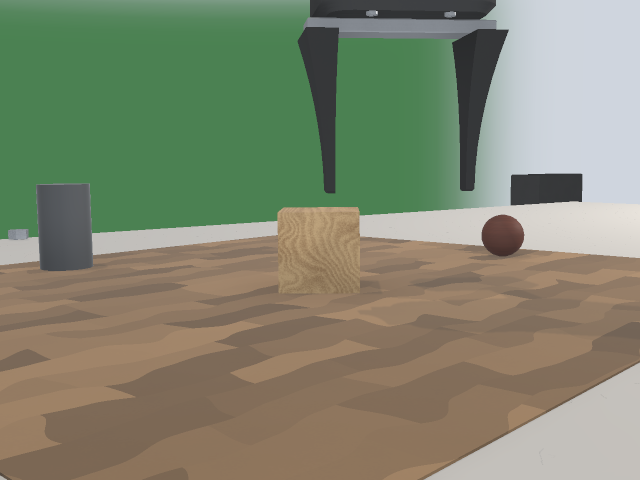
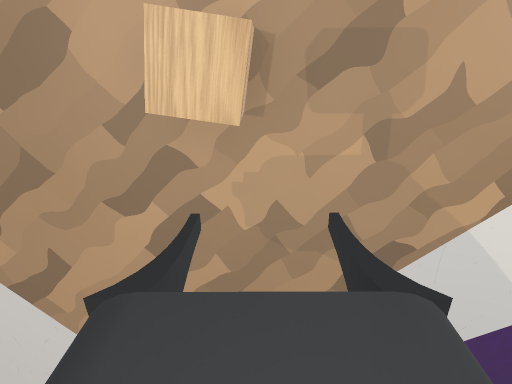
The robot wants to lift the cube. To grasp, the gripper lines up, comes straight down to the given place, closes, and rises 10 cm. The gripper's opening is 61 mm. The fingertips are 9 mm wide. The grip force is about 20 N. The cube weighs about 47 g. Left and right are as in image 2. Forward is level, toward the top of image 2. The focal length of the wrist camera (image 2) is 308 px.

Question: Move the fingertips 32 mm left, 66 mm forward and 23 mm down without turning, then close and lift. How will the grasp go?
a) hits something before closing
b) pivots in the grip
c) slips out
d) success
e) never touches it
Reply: d
